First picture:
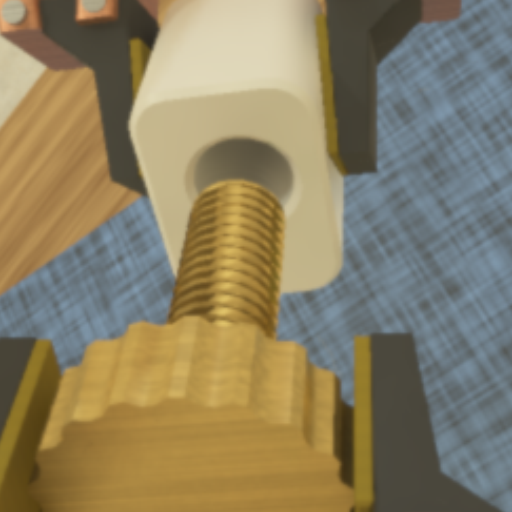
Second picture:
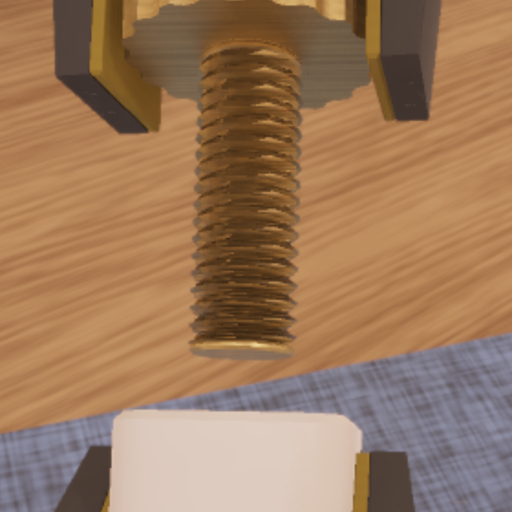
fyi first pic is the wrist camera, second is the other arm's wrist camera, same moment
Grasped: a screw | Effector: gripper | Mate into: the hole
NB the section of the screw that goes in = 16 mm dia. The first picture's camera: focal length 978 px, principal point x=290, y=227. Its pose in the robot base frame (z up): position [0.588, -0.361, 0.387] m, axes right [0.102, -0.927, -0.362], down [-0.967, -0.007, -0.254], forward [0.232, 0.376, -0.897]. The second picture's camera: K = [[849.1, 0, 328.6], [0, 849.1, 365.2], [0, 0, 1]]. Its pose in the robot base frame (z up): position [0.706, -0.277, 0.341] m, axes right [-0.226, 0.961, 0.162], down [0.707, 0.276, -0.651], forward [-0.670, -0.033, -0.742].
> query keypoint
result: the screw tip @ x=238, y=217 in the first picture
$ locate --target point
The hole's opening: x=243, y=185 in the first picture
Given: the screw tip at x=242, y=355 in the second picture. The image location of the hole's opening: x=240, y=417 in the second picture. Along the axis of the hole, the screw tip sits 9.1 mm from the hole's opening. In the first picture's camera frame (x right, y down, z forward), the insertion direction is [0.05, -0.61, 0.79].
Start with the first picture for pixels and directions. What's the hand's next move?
It's lined up and straight, so slide it straight in.
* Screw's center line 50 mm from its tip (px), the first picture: x=200, y=464
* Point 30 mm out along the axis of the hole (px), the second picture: x=246, y=214
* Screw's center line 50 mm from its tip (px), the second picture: x=252, y=27
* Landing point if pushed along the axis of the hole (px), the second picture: x=240, y=417
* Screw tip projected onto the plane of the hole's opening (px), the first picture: x=243, y=185
